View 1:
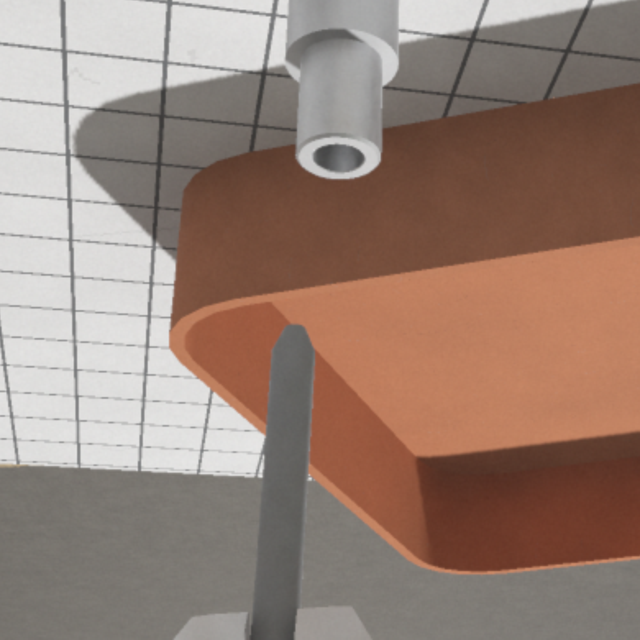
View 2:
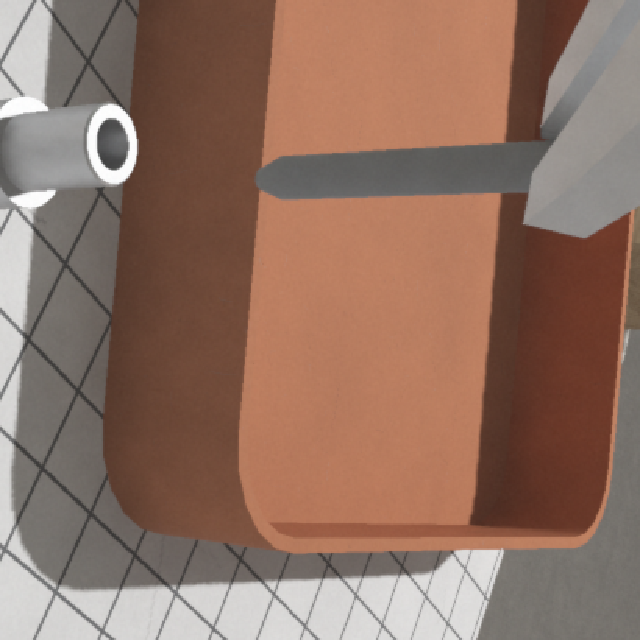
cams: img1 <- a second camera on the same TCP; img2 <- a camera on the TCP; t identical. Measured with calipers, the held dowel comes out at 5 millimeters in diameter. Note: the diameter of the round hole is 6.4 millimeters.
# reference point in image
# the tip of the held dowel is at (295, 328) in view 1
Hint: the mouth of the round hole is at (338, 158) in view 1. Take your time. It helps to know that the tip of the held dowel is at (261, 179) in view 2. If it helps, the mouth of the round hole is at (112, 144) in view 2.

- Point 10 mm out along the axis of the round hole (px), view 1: (335, 229)
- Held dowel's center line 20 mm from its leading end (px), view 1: (284, 494)
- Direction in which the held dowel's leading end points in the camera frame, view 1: [-0.01, -0.87, 0.50]
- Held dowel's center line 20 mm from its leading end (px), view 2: (421, 171)
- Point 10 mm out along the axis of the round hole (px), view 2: (177, 138)
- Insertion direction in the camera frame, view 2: [-0.74, -0.06, 0.67]
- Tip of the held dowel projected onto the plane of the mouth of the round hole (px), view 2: (117, 188)
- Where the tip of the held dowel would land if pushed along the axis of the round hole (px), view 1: (303, 172)
